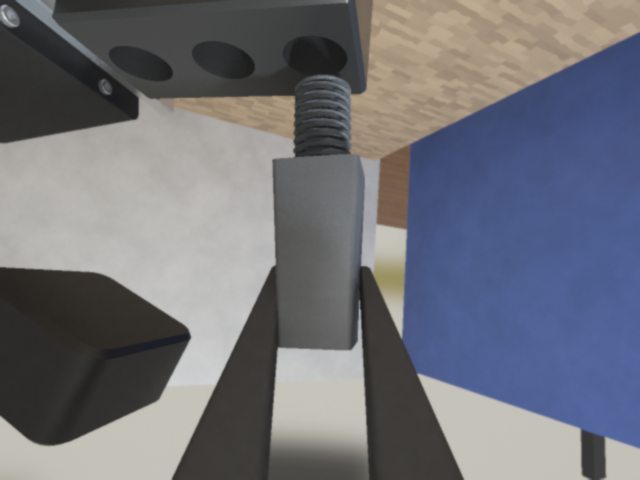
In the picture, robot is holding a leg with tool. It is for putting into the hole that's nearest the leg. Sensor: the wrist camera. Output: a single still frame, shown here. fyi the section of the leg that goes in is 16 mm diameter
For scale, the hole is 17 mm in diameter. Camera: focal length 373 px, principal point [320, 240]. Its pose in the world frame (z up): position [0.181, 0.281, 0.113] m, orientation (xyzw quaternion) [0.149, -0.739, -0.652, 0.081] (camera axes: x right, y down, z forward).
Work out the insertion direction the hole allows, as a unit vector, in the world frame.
[-0.01, 0.00, -1.00]

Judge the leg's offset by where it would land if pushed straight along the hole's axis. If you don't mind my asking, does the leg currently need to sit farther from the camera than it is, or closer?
closer

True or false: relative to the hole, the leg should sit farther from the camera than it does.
False

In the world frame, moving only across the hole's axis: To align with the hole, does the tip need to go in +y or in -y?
-y

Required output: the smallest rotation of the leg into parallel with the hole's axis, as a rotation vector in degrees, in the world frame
[-1, 4, 0]

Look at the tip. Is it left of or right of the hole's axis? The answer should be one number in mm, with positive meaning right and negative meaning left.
+2.9

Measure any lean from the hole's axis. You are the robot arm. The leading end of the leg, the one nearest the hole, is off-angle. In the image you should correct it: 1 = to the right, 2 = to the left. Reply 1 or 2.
1

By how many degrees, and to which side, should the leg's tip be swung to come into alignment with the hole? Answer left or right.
4.3 degrees, right

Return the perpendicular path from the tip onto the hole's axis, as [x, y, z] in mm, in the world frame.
[4.4, -4.9, 0.0]

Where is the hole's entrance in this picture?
[315, 57]

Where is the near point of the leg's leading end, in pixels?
[324, 74]

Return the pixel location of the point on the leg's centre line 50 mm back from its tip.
[321, 270]

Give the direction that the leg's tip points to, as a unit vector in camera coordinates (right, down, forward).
[0.01, -0.99, 0.13]

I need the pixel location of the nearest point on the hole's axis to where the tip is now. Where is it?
[313, 76]

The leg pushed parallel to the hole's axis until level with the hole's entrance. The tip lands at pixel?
[324, 72]
